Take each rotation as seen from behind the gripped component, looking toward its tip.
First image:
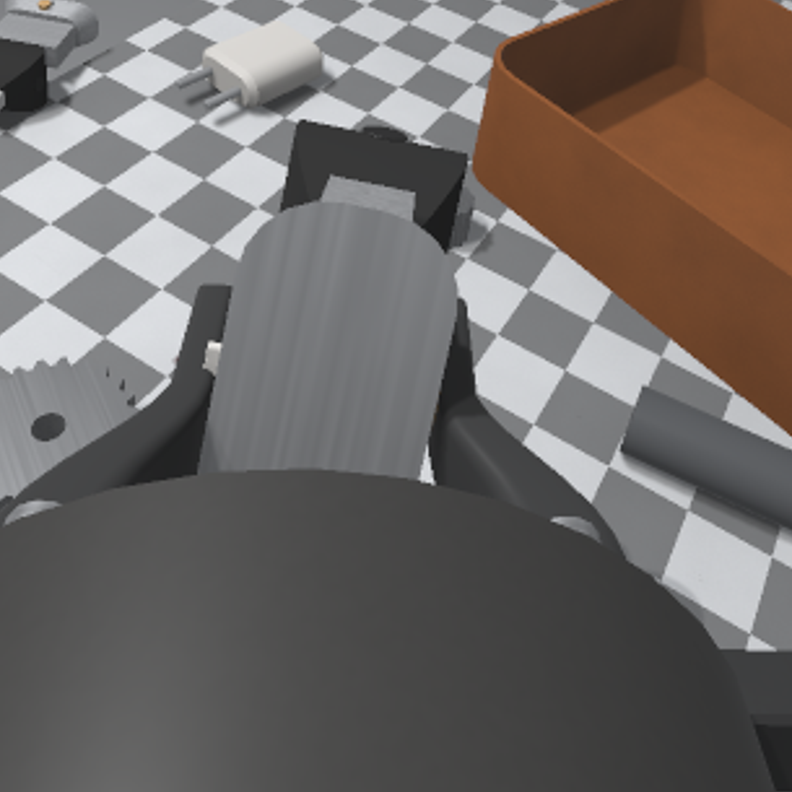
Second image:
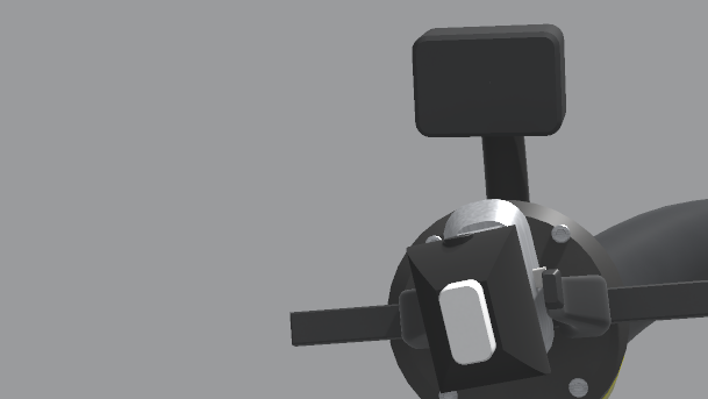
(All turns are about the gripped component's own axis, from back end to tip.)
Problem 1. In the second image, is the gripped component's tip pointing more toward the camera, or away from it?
Toward

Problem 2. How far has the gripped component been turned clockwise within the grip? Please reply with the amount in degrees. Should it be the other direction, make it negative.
7

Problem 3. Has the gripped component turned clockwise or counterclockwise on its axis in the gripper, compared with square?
Clockwise

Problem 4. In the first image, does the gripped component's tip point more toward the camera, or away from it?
Away
